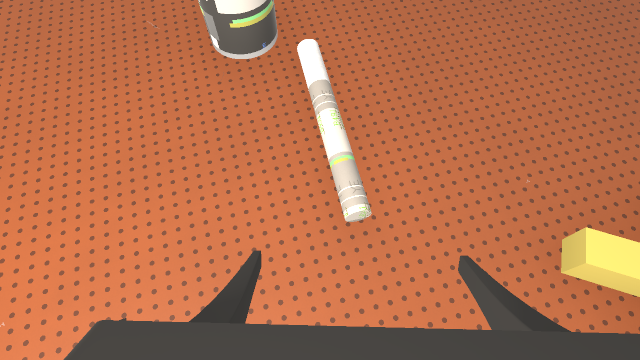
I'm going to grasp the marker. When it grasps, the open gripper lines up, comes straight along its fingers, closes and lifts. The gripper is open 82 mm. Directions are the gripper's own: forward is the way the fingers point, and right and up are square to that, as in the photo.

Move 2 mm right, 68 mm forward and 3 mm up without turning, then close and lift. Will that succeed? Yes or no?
Yes

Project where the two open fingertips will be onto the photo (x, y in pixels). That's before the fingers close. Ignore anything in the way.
[284, 195] and [423, 199]

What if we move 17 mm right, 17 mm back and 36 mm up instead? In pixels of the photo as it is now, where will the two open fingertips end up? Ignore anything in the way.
[299, 191] and [540, 196]

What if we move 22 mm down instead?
[262, 303] and [451, 308]
